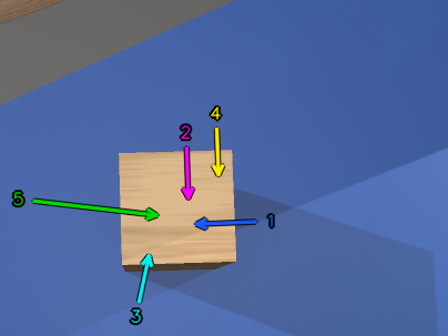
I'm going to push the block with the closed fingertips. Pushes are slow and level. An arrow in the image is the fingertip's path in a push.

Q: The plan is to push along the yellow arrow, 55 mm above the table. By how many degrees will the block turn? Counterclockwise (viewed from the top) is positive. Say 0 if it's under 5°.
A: -15
